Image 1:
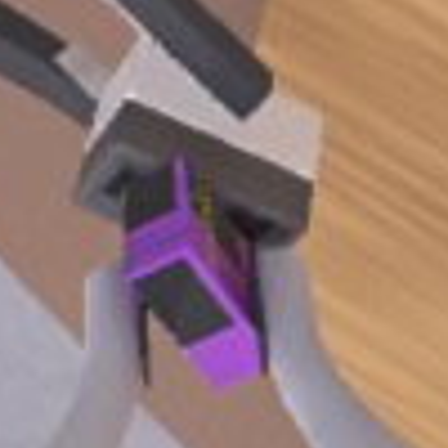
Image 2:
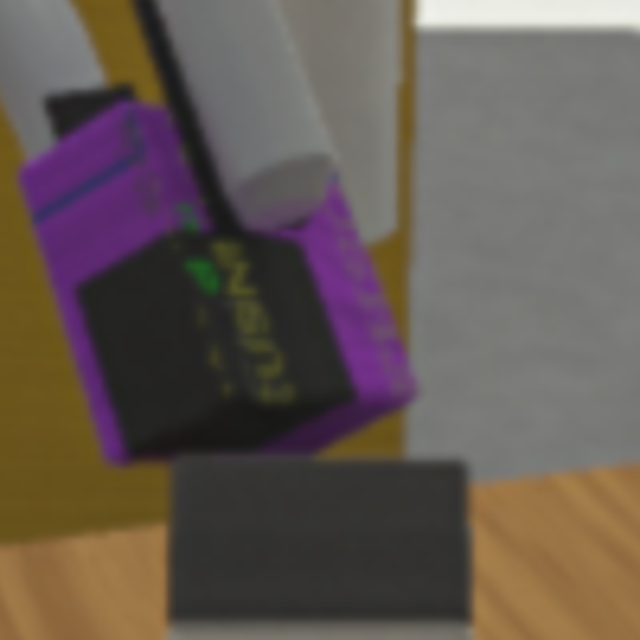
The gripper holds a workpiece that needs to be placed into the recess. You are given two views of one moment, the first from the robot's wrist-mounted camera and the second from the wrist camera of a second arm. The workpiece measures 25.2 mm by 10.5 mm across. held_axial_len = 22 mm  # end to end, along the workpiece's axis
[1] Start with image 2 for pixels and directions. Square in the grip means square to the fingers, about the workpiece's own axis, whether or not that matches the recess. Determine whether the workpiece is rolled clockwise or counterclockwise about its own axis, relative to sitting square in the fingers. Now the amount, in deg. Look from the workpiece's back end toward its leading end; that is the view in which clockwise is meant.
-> Counterclockwise, 26°

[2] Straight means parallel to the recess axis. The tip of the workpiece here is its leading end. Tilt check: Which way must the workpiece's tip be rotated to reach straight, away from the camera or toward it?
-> The tip must be rotated 5° away from the camera.

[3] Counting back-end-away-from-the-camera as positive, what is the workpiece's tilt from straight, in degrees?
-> 5 degrees

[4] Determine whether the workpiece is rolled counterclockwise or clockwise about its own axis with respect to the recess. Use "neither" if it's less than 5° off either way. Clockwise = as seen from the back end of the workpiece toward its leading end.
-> Clockwise

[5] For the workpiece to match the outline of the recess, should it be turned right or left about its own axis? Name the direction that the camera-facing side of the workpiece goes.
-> Right

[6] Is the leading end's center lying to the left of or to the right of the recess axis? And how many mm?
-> Left, 3.2 mm

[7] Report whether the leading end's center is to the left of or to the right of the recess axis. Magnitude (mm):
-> Left, 3.2 mm
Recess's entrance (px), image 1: [187, 217]
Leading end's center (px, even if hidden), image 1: [195, 228]
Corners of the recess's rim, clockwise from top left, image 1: [126, 166], [277, 232], [244, 264], [98, 202]
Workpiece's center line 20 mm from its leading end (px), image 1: [203, 315]
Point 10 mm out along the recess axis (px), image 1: [176, 270]
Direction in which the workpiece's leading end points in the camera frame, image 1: [-0.07, -0.55, 0.83]
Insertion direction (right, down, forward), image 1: [0.16, -0.76, 0.63]
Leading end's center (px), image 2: [274, 432]
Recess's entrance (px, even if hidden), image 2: [320, 487]
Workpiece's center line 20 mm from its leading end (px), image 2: [182, 168]
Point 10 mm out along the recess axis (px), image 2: [320, 336]
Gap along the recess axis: 3.7 mm
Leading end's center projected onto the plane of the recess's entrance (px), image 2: [273, 488]
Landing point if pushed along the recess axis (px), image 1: [199, 208]
